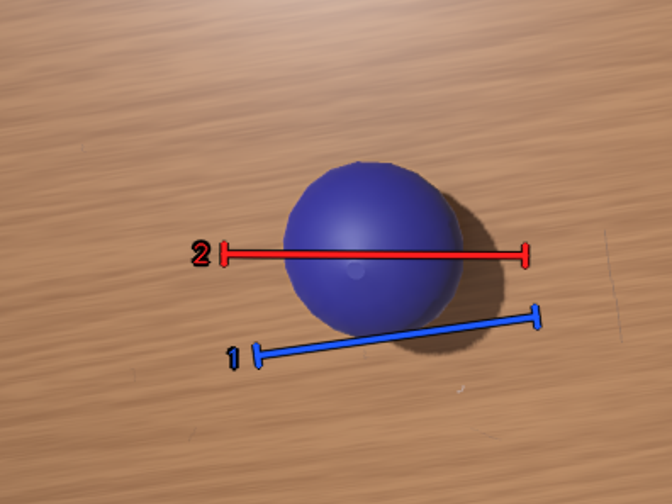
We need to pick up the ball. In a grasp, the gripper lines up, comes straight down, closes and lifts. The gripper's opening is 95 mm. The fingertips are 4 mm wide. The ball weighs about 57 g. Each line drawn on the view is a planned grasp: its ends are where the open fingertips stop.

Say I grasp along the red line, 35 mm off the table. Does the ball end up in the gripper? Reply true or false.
true
